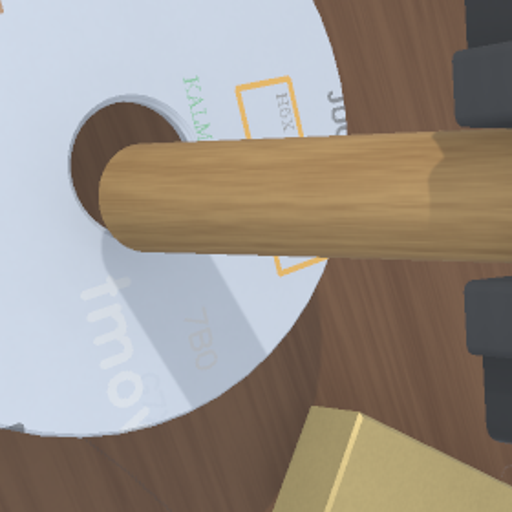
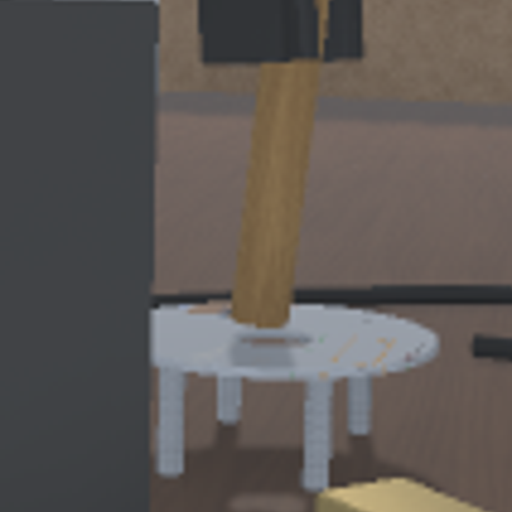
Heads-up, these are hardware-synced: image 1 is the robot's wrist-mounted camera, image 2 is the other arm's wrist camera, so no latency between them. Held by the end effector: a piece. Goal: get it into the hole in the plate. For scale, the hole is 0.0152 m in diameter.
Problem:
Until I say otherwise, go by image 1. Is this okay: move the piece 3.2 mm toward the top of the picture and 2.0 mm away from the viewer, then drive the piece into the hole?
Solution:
Not yet. Swing the piece's tail end 6° toward the viewer, pivoting on its leading end. Then make that move, and guide it straight in.
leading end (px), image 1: (146, 198)
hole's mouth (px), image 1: (139, 169)
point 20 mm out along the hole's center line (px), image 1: (253, 162)
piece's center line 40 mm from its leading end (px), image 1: (443, 196)
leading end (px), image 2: (259, 319)
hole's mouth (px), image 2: (274, 337)
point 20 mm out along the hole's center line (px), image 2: (277, 239)
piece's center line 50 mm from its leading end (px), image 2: (289, 71)
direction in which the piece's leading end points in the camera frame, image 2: [-0.12, 0.97, 0.21]
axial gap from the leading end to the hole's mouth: 3.9 mm
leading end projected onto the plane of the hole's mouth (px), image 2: (258, 339)
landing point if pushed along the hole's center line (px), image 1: (125, 198)
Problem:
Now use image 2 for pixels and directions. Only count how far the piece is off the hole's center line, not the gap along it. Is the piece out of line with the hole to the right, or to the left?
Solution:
left
